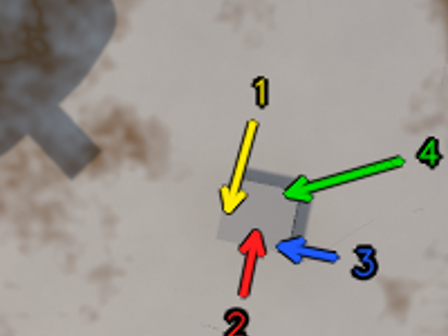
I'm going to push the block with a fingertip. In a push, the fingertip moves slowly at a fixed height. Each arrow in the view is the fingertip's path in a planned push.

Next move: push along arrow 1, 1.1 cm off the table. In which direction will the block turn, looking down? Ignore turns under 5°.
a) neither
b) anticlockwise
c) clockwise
b
